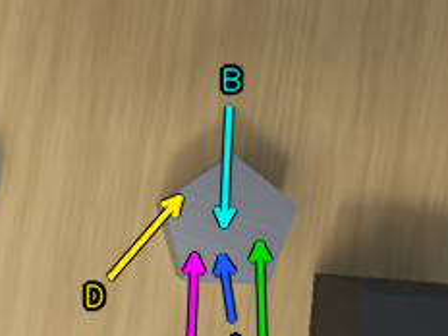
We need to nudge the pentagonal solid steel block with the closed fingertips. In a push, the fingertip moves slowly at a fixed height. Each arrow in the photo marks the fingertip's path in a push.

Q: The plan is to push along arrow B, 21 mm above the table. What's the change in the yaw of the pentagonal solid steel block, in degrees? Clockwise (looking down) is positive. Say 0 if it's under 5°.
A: 0
